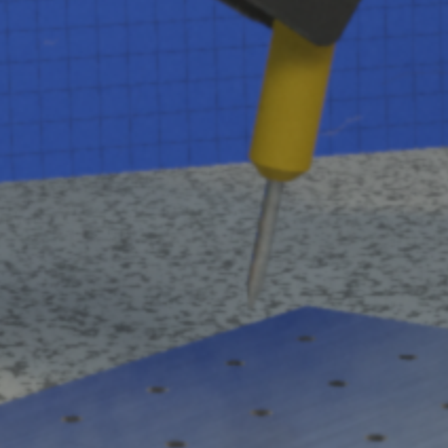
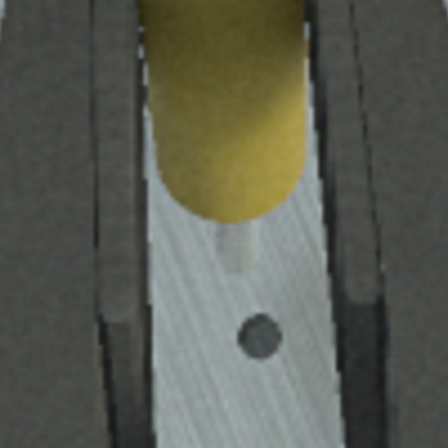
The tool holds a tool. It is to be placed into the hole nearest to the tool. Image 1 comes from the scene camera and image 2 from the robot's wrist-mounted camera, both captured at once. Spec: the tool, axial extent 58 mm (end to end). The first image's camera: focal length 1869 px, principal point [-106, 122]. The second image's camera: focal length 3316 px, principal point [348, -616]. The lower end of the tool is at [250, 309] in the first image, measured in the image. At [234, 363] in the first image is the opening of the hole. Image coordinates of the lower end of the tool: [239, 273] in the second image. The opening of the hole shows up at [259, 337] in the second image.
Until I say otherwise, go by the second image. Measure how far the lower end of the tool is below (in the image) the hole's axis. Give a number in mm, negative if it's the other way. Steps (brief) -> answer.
Tip at [239, 273], hole at [259, 337]
Gap along the axis ≈ 6.3 mm
Pushed straight in, it lands at [258, 293]
Its miss has a component of 44.0 px up in the image
Scale that way ≈ 18.53 px/mm
Offset = 44.0 / 18.53 = 2.4 mm
=> -2.4

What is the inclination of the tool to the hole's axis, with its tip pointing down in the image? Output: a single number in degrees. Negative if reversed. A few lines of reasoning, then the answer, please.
Tip at [239, 273]
30 mm back along its center line: [225, 60]
If it were straight, that would be at [132, 161]
The difference has a component of 101.9 px up in the image
At about 21.77 px/mm, that's 101.9 / 21.77 = 4.7 mm
Its back end leans asin(4.7 / 30) = 9° that way, so its tip points down in the image
=> 9
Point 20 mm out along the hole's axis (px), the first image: [230, 201]
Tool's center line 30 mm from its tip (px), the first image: [297, 69]
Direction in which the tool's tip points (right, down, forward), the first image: [-0.15, 0.97, 0.21]
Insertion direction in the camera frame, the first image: [0.05, 0.99, 0.13]
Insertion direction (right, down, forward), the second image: [0.13, 0.41, 0.90]
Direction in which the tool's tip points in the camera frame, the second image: [-0.01, 0.55, 0.83]
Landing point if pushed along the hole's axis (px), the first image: [251, 360]

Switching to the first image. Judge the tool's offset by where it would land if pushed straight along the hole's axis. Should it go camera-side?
Yes.
